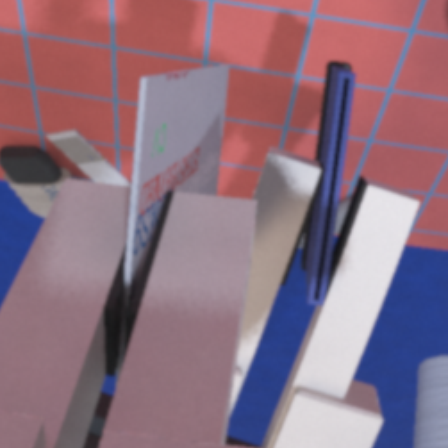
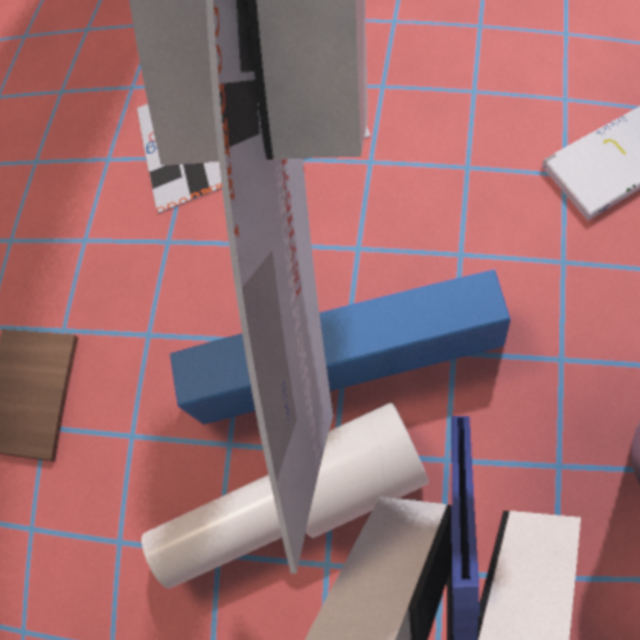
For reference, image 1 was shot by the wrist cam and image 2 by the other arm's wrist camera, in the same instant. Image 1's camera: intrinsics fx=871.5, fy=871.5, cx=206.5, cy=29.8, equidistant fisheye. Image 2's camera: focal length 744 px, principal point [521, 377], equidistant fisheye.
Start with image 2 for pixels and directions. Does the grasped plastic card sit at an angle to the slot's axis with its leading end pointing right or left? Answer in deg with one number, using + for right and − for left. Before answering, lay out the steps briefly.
Leading end at [314, 482]
50 mm back along its center line: [275, 214]
If it were straight, that would be at [293, 213]
The difference has a component of 18.3 px left
At about 6.11 px/mm, that's 18.3 / 6.11 = 3.0 mm
Its rear end leans asin(3.0 / 50) = 3° that way, so its leading end points right
=> 3
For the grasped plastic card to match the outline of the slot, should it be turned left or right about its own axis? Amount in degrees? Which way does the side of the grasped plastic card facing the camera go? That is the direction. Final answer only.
2 degrees left
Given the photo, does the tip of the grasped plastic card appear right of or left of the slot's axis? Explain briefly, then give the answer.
Leading end at [314, 482], slot at [462, 485]
Gap along the axis ≈ 0.2 mm
Pushed straight in, it lands at [314, 483]
Its miss has a component of 147.8 px left
Scale that way ≈ 5.39 px/mm
Offset = 147.8 / 5.39 = 27.4 mm
=> left
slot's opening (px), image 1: [332, 191]
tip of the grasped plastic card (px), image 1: [217, 176]
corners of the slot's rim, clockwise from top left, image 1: [343, 81], [349, 82], [319, 297], [313, 296]
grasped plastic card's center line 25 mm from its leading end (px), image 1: [199, 194]
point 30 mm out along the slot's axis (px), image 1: [338, 217]
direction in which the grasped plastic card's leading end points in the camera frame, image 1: [0.16, 0.02, 0.99]
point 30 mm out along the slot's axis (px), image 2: [463, 332]
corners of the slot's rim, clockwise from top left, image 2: [457, 419], [464, 419], [470, 575], [461, 575]
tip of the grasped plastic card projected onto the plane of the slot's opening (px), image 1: [217, 176]
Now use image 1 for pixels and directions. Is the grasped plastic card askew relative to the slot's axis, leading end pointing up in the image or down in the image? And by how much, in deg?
0 degrees
